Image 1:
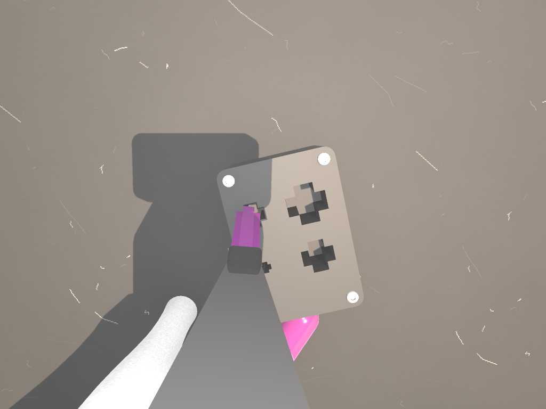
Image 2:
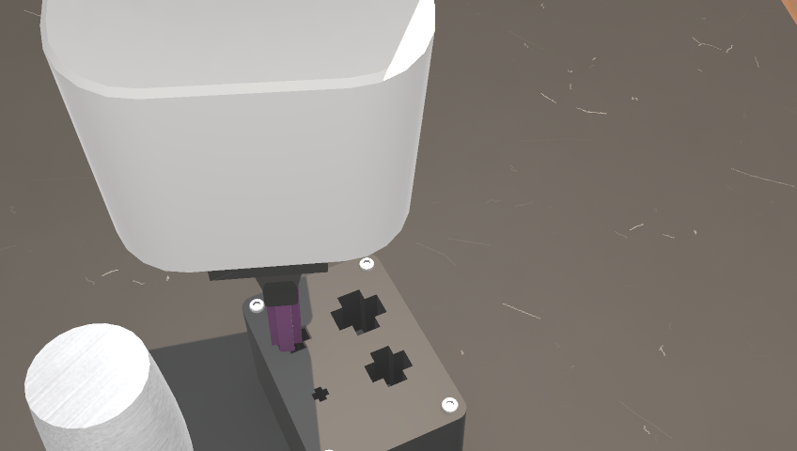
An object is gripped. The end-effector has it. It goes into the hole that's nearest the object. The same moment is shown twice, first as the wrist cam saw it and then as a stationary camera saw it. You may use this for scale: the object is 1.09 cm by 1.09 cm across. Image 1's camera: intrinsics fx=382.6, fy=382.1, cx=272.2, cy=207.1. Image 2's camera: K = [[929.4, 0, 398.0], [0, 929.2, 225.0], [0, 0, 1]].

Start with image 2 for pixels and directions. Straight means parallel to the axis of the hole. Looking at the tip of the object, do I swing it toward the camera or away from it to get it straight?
Toward
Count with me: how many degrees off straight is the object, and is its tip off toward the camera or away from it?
12 degrees, away from the camera.
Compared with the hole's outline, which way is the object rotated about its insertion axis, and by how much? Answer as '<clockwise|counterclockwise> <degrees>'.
clockwise 19
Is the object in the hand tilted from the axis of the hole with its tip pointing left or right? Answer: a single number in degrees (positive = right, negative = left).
-2
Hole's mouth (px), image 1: (252, 216)
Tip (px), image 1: (248, 217)
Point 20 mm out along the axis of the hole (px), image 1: (250, 225)
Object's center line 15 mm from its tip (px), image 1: (246, 230)
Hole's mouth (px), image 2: (292, 337)
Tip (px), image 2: (286, 337)
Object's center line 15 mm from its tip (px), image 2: (284, 320)
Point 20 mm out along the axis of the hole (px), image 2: (287, 305)
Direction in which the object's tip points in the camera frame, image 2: [-0.06, 0.50, 0.86]
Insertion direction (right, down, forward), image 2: [0.01, 0.66, 0.75]
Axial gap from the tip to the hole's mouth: 1 mm
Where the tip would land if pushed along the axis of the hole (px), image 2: (287, 339)
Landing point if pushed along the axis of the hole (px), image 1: (248, 216)
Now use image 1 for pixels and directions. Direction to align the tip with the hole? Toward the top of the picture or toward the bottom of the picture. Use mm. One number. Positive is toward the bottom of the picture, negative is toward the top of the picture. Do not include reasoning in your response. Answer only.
0
